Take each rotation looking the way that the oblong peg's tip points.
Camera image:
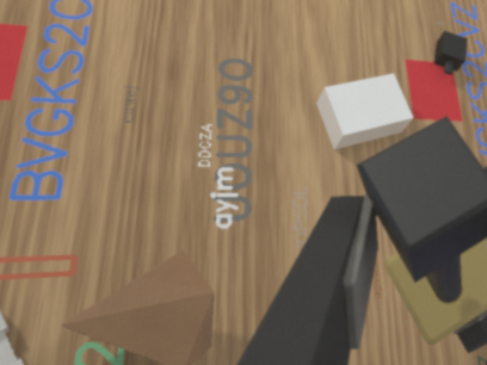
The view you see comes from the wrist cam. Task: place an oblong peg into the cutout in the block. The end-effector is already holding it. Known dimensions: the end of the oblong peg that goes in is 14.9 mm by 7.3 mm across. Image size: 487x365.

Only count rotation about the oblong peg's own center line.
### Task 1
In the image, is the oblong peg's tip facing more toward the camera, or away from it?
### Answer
Away

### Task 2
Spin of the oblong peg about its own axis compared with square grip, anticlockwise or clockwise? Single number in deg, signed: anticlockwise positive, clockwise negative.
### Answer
30.9

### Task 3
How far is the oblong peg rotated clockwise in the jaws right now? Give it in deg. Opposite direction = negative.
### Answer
-30.9
